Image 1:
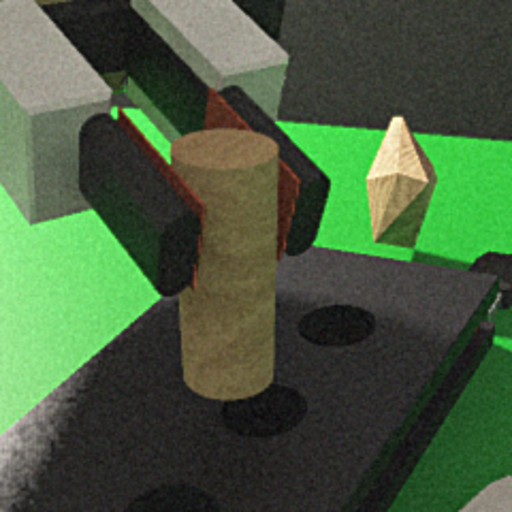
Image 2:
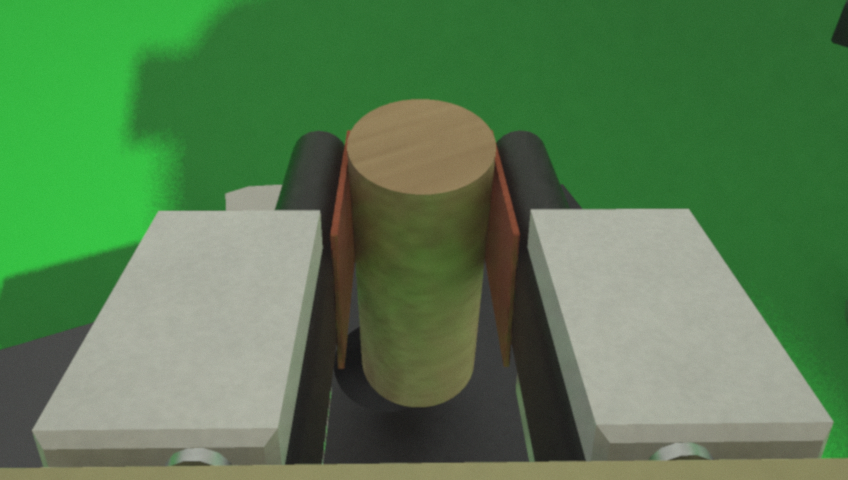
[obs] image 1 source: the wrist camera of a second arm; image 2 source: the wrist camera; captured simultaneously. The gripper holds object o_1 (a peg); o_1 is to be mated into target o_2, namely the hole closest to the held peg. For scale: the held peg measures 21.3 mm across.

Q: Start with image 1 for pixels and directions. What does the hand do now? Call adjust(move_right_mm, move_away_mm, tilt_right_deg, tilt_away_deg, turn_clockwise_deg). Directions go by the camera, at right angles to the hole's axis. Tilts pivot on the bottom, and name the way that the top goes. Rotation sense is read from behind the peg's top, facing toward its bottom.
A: adjust(7.2, -1.7, -6, 0, 0)
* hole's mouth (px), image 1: (263, 409)
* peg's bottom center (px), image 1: (228, 373)
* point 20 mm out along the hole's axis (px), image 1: (255, 339)
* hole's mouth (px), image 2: (386, 364)
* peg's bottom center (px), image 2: (418, 358)
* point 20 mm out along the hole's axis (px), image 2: (394, 307)
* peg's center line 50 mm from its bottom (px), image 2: (421, 158)
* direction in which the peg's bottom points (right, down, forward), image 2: [-0.01, 0.69, 0.72]
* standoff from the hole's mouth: 10.8 mm
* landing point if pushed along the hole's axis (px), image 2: (412, 387)
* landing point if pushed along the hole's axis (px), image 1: (233, 409)
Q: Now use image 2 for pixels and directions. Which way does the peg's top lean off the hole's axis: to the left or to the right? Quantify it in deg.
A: left, 5.7°
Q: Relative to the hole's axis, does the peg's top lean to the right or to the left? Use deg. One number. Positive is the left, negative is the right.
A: 5.7
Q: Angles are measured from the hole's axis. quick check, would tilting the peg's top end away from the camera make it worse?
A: yes
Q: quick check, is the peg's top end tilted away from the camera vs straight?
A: yes
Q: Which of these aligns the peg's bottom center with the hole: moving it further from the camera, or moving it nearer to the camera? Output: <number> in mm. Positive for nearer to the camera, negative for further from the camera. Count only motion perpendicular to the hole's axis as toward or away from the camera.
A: -4.3
